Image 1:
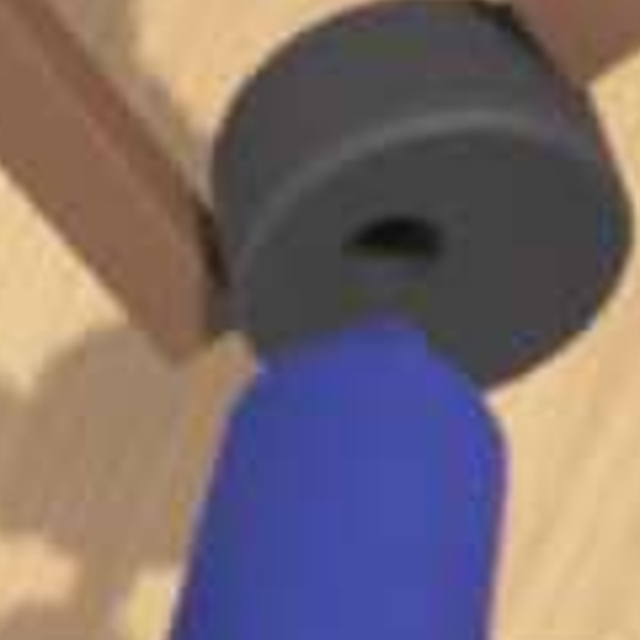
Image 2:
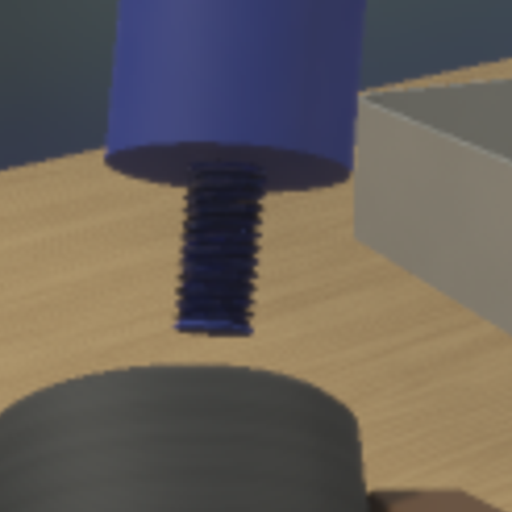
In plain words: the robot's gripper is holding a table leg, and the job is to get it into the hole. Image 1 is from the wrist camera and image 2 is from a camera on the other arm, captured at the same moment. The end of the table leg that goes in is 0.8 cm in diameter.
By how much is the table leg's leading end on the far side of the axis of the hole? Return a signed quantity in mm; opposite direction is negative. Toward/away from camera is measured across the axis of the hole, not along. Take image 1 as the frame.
2.7
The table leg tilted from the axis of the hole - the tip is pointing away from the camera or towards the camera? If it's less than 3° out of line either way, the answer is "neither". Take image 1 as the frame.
Away
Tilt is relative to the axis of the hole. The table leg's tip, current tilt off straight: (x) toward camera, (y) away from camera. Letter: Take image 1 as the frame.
y
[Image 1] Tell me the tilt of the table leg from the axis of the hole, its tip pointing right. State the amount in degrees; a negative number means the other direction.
13
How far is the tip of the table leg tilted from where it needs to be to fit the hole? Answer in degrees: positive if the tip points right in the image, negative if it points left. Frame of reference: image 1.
+13°
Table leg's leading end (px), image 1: [384, 357]
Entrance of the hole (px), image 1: [392, 256]
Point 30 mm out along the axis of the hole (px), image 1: [459, 511]
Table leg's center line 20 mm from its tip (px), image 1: [357, 492]
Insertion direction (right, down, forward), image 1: [-0.06, -0.78, 0.63]
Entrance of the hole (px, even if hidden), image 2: [181, 415]
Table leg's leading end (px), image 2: [212, 332]
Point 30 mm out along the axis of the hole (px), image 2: [163, 136]
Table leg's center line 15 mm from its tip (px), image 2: [226, 176]
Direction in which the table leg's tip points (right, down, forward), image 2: [-0.09, 1.00, -0.02]
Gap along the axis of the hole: 9.1 mm
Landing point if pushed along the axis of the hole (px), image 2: [218, 420]
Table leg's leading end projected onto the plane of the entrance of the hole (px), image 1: [366, 285]
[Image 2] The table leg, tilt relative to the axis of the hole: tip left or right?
Left
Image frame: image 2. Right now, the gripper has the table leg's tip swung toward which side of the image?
Left
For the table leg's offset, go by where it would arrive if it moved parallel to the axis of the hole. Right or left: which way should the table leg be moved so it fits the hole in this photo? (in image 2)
left
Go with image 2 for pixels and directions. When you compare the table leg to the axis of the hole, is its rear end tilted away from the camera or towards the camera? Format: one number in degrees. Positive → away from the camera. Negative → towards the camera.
-19
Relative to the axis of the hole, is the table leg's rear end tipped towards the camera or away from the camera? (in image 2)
Towards
